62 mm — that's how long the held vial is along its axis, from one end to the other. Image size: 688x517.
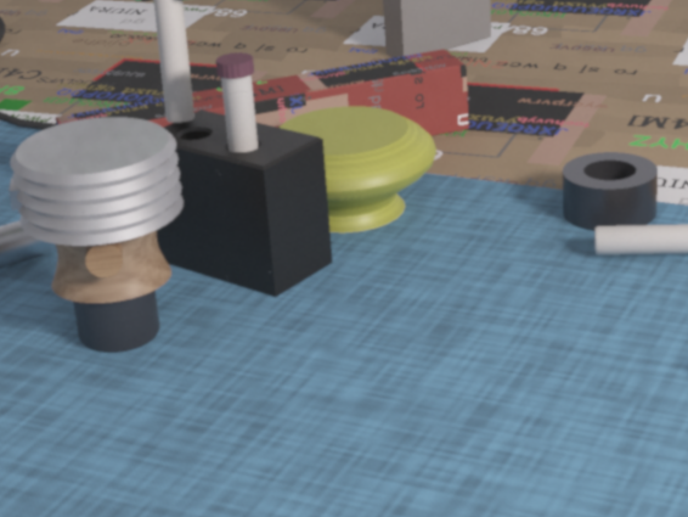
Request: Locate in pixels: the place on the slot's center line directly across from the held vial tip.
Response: (194, 130)

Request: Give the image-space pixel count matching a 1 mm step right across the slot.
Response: 2.6

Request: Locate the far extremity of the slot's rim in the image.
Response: (194, 128)

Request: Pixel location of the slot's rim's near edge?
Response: (195, 138)

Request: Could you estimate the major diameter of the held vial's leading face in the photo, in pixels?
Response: 25 px

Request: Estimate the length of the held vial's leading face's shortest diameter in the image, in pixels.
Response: 4 px

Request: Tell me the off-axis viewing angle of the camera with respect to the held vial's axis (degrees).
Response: 82°

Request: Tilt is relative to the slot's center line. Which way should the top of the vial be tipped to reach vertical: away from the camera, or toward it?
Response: toward

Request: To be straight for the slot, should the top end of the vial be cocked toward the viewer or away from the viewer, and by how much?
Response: Toward the viewer, 12°

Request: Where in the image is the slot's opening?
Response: (194, 133)

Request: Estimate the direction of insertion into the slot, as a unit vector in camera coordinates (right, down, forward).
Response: [0.06, 0.89, 0.45]

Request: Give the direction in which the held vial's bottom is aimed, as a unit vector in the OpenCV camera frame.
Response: [0.08, 0.96, 0.25]

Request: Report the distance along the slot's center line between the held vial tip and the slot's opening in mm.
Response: 1.4 mm

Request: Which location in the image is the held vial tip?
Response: (180, 120)

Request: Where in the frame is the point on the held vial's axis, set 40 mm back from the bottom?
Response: (169, 17)

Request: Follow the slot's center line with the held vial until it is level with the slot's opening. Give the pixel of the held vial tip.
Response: (181, 123)

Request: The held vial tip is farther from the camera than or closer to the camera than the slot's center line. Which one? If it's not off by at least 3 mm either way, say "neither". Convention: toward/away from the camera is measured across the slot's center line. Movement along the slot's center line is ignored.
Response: Farther

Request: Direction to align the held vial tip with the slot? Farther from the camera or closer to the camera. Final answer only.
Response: Closer

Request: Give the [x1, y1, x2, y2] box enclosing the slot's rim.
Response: [179, 127, 209, 139]
